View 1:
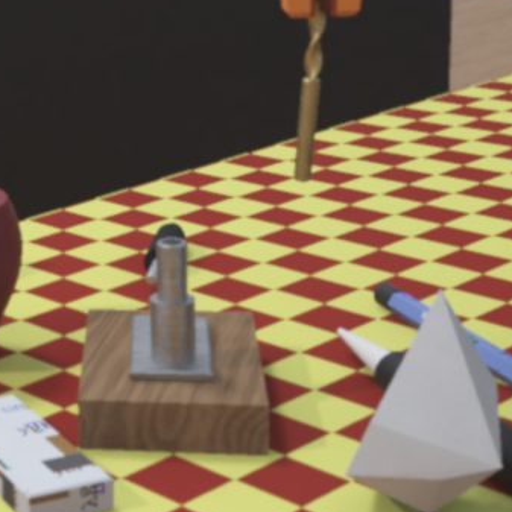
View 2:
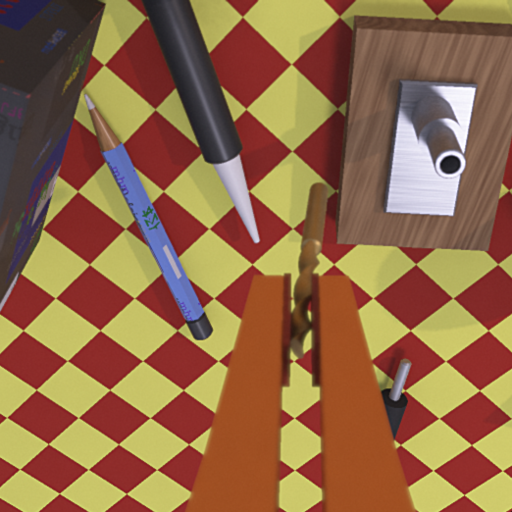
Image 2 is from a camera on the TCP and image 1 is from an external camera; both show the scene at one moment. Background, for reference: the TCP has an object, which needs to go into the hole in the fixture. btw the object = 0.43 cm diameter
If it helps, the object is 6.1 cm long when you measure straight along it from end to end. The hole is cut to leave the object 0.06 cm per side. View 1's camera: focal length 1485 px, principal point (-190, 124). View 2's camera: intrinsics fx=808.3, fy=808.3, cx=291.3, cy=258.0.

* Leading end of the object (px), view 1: (302, 180)
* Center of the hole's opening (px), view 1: (171, 241)
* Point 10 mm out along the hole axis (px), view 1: (171, 206)
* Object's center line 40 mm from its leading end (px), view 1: (316, 31)
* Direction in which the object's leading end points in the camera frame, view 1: [-0.01, 0.97, 0.24]
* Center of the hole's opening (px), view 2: (450, 164)
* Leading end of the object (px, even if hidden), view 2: (318, 189)
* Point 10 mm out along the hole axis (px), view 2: (456, 182)
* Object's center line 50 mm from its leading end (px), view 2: (302, 311)
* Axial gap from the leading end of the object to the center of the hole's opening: 0.017 m
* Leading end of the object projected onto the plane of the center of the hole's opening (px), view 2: (317, 159)
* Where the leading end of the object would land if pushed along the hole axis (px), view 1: (301, 241)
